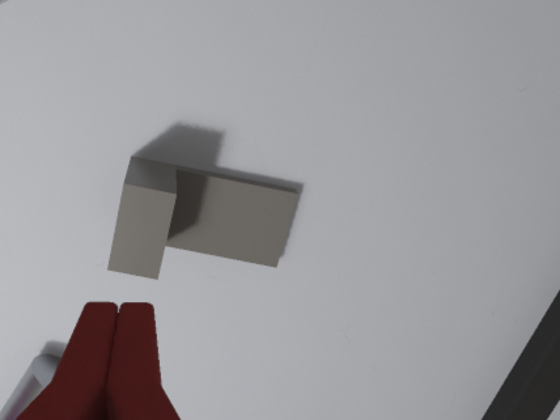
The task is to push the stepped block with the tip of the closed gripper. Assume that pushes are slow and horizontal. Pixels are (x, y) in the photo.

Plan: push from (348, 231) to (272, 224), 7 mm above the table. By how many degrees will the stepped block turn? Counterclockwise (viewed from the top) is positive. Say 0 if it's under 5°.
0
